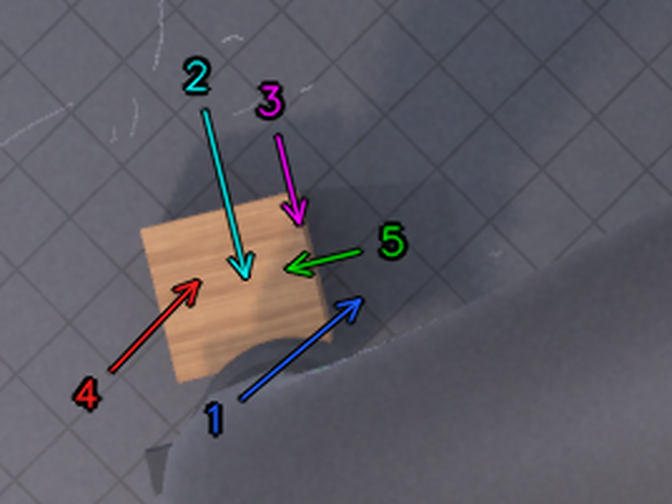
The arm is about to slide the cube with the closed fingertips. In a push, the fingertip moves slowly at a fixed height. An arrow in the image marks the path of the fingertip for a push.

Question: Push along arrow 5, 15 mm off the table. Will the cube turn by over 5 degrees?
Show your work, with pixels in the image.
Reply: The push goes from (359, 251) to (288, 268).
In the image, it goes mostly left.
The center of mass is at (241, 281).
The push's line passes through the center of mass.
Pushing left, through the center of mass, slides it with almost no turn.
Answer: No
